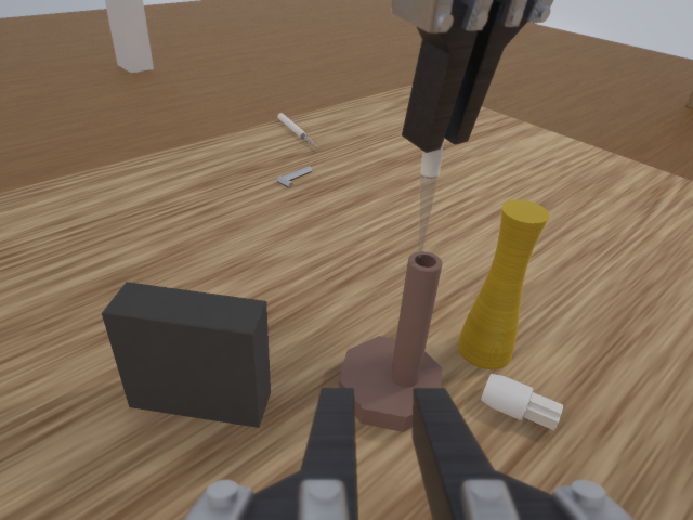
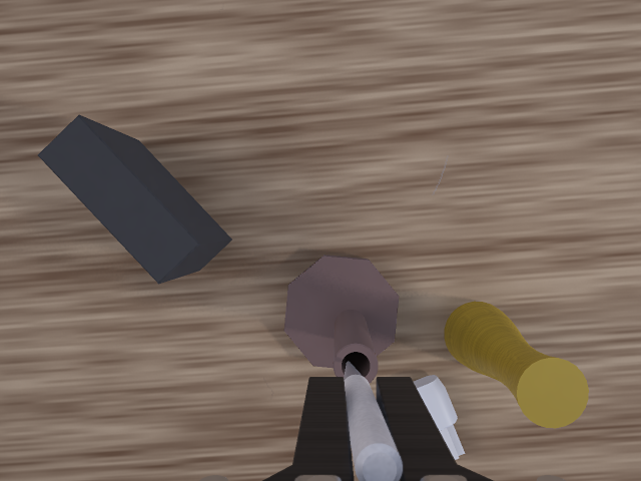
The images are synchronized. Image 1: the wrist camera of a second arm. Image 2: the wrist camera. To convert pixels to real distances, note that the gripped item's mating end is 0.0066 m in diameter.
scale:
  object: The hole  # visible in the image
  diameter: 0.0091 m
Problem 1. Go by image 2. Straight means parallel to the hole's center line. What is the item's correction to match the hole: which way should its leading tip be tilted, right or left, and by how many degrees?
Right, 2 degrees

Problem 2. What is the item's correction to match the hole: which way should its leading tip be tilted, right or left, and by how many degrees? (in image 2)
Right, 2 degrees

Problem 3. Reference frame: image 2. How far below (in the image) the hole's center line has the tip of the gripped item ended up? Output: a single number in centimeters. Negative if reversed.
-0.13

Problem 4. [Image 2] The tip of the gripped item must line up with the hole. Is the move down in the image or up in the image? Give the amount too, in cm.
Down, 0.13 cm

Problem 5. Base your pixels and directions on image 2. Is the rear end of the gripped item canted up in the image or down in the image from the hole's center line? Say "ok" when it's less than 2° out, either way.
Up
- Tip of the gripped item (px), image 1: [419, 257]
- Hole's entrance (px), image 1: [425, 260]
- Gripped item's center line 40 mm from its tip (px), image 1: [430, 165]
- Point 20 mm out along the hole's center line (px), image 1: [432, 219]
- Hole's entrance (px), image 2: [355, 366]
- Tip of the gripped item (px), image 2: [348, 363]
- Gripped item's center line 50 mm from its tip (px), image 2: [359, 402]
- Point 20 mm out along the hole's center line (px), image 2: [358, 384]
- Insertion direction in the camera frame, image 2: [0.03, -0.03, 1.00]
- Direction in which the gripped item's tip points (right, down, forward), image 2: [0.00, 0.05, 1.00]
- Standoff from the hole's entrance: 0.21 cm
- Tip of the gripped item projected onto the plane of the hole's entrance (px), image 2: [348, 361]
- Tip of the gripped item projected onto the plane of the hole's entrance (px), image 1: [419, 261]

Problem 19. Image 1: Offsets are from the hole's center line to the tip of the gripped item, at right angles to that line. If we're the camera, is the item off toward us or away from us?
toward us

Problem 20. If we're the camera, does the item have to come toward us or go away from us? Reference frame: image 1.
away from us
